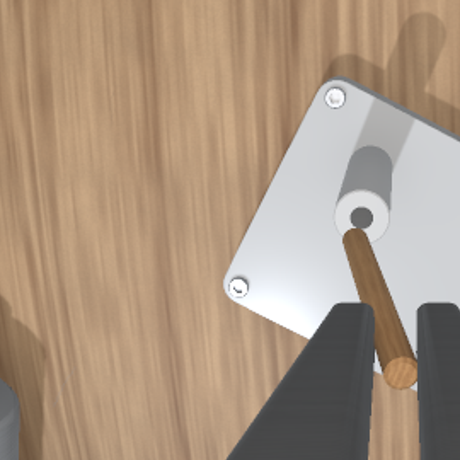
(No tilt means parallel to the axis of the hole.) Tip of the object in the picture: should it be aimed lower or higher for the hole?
lower

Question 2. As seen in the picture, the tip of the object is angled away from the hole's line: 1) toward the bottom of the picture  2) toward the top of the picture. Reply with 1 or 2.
2

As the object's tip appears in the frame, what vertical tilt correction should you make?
Tip tilted down

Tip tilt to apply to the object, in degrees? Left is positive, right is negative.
-9.3°

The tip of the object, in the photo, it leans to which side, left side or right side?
left

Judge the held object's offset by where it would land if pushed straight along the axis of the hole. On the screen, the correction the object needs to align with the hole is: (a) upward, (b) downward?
(b) downward

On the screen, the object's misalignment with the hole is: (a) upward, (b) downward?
(a) upward
